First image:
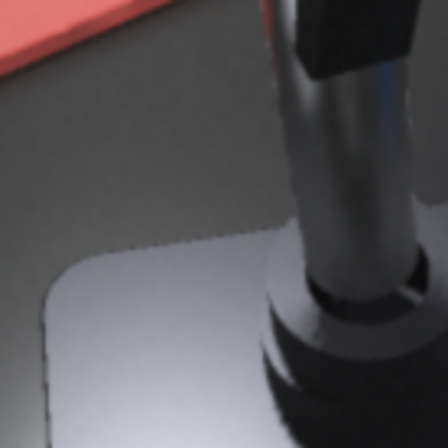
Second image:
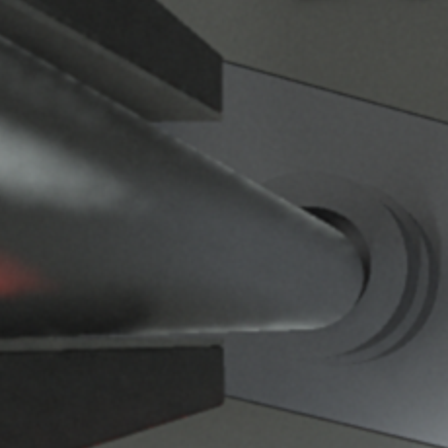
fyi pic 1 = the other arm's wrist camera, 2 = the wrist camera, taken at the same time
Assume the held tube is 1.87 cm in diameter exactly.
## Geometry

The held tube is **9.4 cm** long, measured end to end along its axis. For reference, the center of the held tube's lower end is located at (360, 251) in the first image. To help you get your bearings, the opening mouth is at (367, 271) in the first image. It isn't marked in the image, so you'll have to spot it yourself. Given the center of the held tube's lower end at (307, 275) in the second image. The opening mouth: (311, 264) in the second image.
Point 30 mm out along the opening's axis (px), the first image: (365, 159)
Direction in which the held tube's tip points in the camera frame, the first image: [0.08, 0.62, 0.78]
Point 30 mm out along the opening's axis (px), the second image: (243, 242)
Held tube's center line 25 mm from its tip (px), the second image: (259, 263)
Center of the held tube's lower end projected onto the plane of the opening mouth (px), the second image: (312, 276)
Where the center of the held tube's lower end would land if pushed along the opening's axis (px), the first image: (361, 262)
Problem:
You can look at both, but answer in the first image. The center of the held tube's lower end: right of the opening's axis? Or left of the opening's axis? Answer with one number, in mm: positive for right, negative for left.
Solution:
-1
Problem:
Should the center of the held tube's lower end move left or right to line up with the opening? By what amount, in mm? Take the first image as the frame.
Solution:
1 mm right
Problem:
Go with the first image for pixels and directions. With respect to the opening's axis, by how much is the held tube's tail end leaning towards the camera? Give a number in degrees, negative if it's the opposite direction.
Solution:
0
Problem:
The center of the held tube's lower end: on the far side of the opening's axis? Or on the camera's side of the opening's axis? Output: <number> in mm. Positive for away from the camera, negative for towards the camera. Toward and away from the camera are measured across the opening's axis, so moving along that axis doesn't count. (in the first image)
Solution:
2
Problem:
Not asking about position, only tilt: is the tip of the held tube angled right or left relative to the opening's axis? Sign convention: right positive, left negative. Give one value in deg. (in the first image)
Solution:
3
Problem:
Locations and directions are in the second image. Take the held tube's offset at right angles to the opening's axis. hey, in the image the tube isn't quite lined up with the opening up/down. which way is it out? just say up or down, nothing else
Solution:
down
